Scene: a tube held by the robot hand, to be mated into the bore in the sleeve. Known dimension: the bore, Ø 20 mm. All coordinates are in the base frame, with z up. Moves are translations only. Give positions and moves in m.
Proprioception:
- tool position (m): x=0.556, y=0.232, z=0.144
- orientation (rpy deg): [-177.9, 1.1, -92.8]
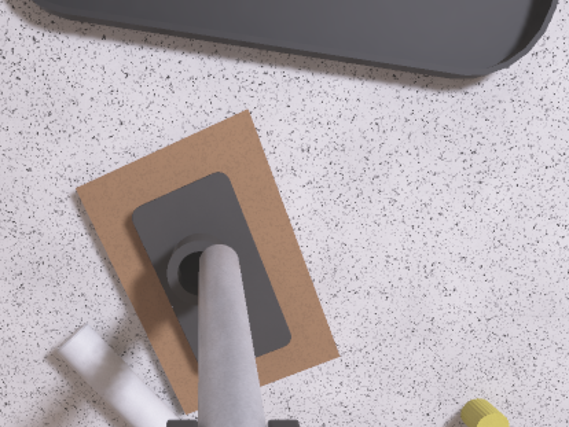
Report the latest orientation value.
[-177.9, 1.1, -92.8]

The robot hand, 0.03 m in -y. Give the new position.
x=0.556, y=0.202, z=0.144
